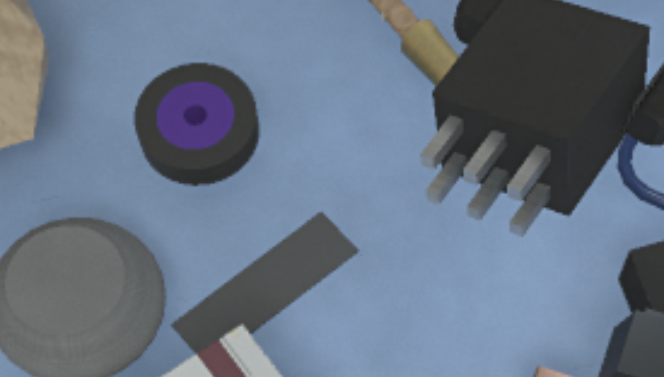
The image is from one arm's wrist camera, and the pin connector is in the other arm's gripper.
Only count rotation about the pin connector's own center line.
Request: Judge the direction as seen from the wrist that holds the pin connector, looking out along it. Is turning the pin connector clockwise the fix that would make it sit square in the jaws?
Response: no
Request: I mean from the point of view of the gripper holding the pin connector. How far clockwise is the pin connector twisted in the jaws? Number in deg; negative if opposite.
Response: 14
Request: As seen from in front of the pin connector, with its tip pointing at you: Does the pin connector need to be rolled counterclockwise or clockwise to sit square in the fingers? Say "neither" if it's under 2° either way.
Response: clockwise
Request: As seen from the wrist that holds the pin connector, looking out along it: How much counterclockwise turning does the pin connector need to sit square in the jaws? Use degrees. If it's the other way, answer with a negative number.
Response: 14
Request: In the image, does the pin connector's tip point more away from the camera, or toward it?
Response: toward
